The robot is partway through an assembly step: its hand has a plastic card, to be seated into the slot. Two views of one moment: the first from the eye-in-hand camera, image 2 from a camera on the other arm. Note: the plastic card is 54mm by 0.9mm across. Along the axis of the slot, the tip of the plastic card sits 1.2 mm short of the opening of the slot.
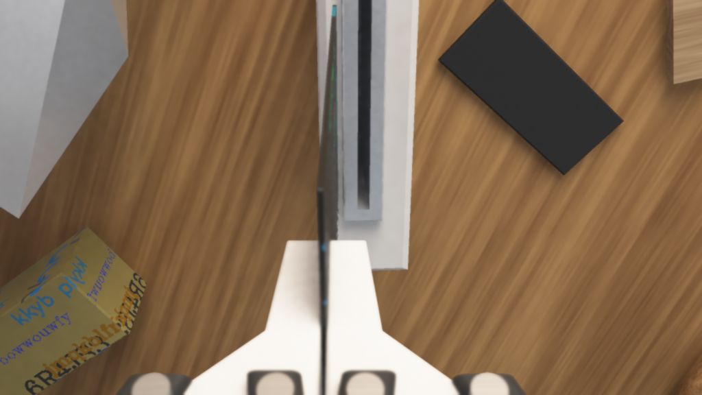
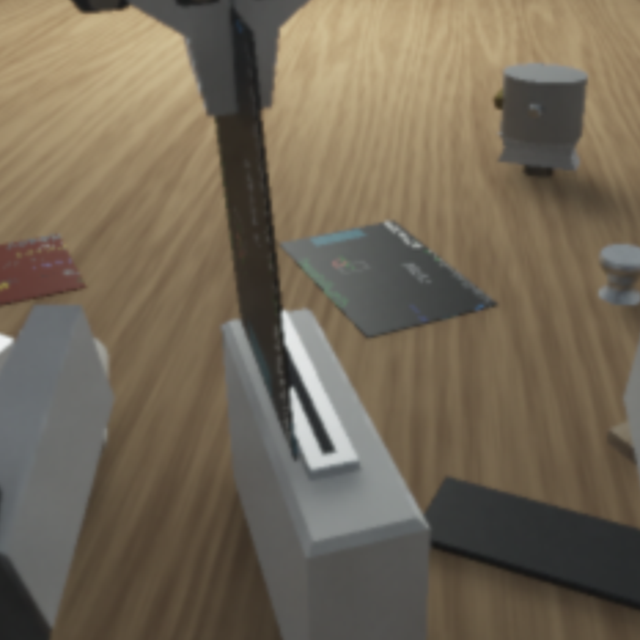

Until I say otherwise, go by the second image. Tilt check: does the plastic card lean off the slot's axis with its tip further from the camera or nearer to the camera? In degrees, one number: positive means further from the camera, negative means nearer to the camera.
3

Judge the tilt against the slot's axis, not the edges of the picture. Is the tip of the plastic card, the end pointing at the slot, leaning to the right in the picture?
Yes

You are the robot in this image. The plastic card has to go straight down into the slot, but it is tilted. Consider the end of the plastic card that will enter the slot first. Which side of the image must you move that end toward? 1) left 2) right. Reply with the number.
1

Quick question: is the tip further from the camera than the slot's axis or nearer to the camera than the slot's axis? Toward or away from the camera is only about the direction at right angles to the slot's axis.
nearer

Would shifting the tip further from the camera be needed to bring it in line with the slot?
yes
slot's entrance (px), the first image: [364, 108]
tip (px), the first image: [335, 115]
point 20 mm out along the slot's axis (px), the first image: [370, 139]
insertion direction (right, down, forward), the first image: [-0.06, -0.46, 0.89]
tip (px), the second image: [266, 384]
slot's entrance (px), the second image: [296, 380]
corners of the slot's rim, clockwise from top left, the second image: [262, 322], [275, 320], [337, 452], [322, 455]
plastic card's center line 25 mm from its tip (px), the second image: [255, 287]
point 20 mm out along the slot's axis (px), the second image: [293, 302]
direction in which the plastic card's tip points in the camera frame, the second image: [0.03, 0.88, 0.48]
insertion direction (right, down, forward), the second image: [-0.01, 0.90, 0.43]
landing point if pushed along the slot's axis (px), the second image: [266, 389]
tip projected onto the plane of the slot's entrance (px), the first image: [335, 114]
